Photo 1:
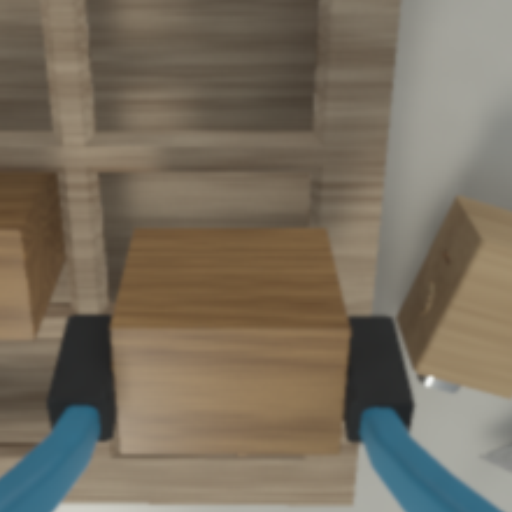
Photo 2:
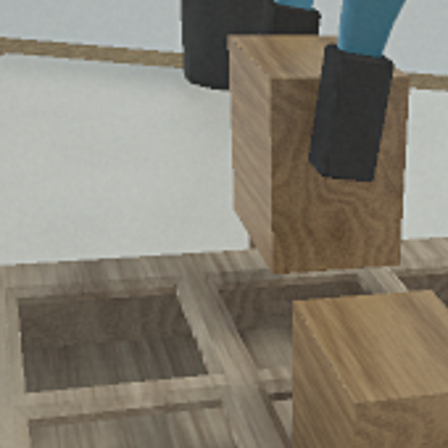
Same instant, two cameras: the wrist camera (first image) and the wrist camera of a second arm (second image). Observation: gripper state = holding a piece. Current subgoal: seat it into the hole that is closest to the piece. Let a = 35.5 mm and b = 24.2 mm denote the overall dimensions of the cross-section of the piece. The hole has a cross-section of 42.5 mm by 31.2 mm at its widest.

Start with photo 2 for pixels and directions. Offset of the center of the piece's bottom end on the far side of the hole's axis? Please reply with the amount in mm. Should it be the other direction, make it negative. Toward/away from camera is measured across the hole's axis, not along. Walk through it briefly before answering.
Photo 2: leading end at (312, 236), hole at (312, 310)
Photo 1: leading end at (230, 284), hole at (205, 246)
Let g be the gap along the axis, d the offset away from photo 2's camera, and s the offset to the right in photo 2
s ≈ 0.0 mm
In photo 2 it looks 14.3 mm out along the axis: 0.92 g + 0.4 d = 14.3
In photo 1 it looks 5.2 mm across the axis (right is positive): 0.98 d - 0.19 s = 5.2
Solving: g = 13.2 mm, d = 5.3 mm
Answer: 5.3
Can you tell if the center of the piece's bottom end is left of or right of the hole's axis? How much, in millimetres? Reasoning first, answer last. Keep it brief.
Leading end at (312, 236), hole at (312, 310)
Gap along the axis ≈ 13.2 mm
Pushed straight in, it lands at (312, 299)
Its miss has a component of 0.1 px right
Scale that way ≈ 5.01 px/mm
Offset = 0.1 / 5.01 = 0.0 mm
Answer: 0.0 mm
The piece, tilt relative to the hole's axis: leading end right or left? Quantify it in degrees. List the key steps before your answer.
Leading end at (312, 236)
30 mm back along its center line: (314, 77)
If it were straight, that would be at (314, 77)
The difference has a component of 0.0 px right
At about 5.55 px/mm, that's 0.0 / 5.55 = 0.0 mm
Its tail end leans asin(0.0 / 30) = 0° that way
Answer: 0°
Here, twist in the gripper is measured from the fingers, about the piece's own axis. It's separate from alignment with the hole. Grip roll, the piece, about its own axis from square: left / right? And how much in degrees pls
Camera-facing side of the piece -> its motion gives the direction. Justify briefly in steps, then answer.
Across its leading end, its midline runs from (251, 240) to (371, 233)
Square in the fingers, that would run from (251, 240) to (371, 233)
So it's rolled about 0°
Answer: 0°
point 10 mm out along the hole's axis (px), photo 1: (203, 269)
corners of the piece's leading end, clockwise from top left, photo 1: (134, 227), (326, 227), (319, 337), (140, 336)
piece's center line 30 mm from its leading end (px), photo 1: (229, 378)
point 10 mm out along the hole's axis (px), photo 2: (312, 262)
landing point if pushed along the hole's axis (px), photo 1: (230, 252)
